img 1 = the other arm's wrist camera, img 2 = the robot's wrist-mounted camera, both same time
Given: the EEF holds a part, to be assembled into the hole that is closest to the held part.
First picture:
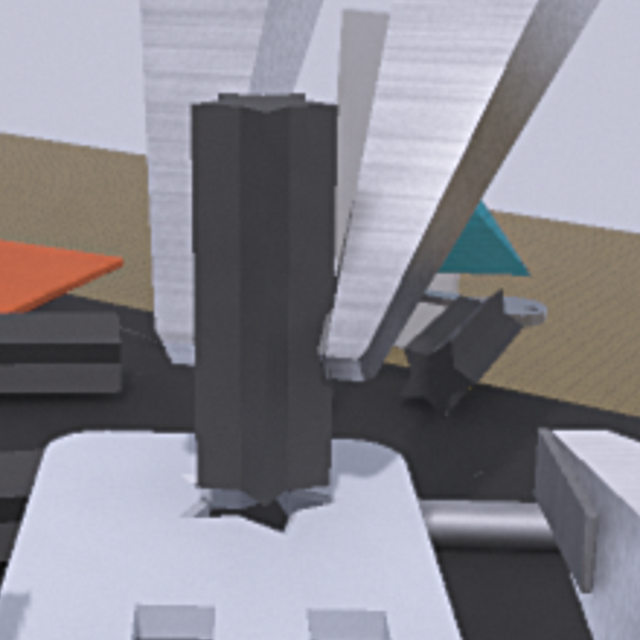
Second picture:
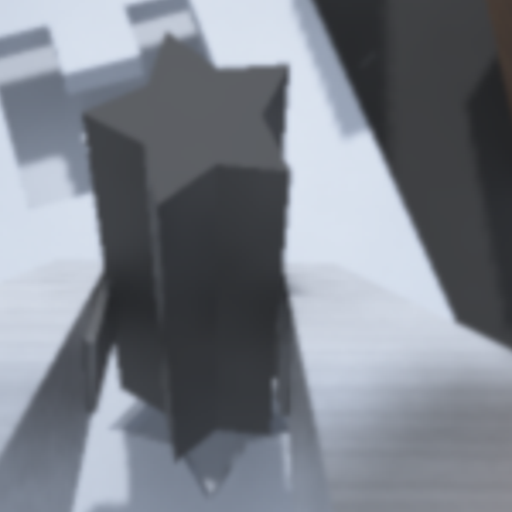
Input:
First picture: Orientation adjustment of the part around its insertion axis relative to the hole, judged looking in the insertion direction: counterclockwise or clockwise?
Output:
counterclockwise
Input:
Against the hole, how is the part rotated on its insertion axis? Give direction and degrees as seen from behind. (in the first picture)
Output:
Clockwise 18°
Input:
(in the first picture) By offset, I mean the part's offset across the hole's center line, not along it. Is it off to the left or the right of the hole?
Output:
right
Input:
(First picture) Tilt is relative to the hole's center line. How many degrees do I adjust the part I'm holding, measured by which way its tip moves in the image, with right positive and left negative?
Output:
-2°
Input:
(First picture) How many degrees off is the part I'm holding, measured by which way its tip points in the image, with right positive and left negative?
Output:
2°
